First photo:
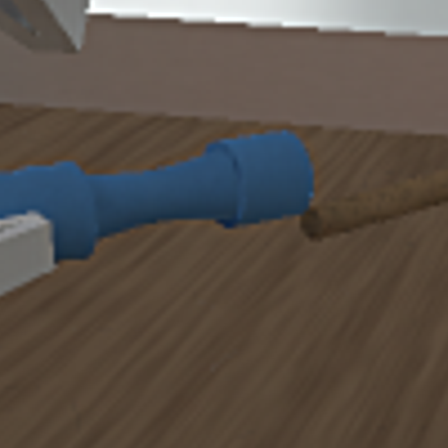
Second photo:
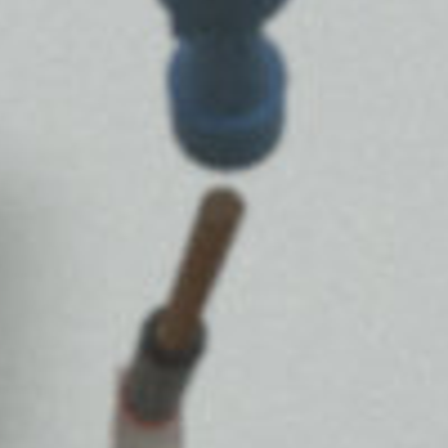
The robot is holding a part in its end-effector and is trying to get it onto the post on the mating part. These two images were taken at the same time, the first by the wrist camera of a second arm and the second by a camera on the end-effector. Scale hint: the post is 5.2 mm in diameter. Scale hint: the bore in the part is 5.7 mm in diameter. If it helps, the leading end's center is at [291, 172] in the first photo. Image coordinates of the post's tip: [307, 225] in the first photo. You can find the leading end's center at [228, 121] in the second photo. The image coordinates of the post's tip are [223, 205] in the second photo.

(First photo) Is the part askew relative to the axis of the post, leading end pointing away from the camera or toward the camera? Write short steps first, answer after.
If it were straight, the part would be seen about 53° from end-on
It's seen about 60° from end-on
Its rear end leans 60 - 53 = 7° away from the camera, so its leading end points toward the camera
Final answer: toward
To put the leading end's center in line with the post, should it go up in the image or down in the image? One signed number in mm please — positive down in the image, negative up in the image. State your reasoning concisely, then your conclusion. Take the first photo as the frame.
Leading end at [291, 172], post at [307, 225]
Gap along the axis ≈ 2.8 mm
Pushed straight on, it lands at [306, 169]
Its miss has a component of 54.1 px up in the image
Scale that way ≈ 6.65 px/mm
Offset = 54.1 / 6.65 = 8.1 mm
Final answer: +8.1
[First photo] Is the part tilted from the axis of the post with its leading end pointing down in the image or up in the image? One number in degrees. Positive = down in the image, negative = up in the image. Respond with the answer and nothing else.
+4
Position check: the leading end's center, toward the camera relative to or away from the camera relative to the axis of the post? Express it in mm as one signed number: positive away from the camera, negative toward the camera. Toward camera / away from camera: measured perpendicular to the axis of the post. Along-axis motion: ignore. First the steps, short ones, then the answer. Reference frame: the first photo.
The first photo: leading end at [291, 172], post at [307, 225]
The second photo: leading end at [228, 121], post at [223, 205]
Let g be the gap along the axis, d the offset away from the first photo's camera, and s the offset downward in the first photo
s ≈ -8.1 mm
In the first photo it looks 0.1 mm out along the axis: 0.79 g + 0.61 d + 0.01 s = 0.1
In the second photo it looks 8.8 mm out along the axis: 0.37 g - 0.6 d - 0.71 s = 8.8
Solving: g = 2.8 mm, d = -3.3 mm
Final answer: -3.3
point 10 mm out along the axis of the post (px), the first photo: [254, 239]
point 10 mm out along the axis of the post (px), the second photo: [236, 171]
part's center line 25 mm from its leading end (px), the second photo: [224, 13]
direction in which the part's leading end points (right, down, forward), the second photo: [0.04, 0.43, 0.90]
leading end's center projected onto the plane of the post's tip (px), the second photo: [224, 131]
